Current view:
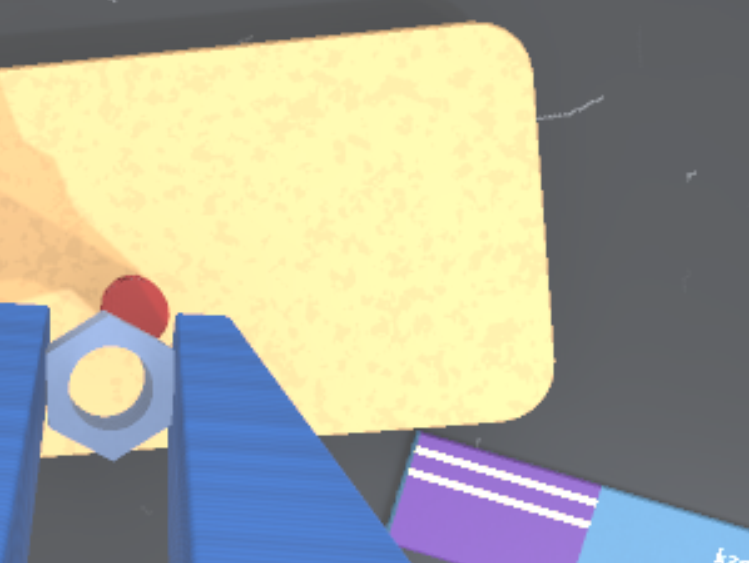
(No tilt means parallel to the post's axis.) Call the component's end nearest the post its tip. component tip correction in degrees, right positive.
5.3
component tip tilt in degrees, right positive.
-5.3
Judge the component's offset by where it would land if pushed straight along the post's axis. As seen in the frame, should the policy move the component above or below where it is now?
Above
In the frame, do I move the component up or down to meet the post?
up
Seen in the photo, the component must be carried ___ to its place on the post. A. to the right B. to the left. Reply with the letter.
A
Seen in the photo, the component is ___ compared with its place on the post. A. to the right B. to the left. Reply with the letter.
B
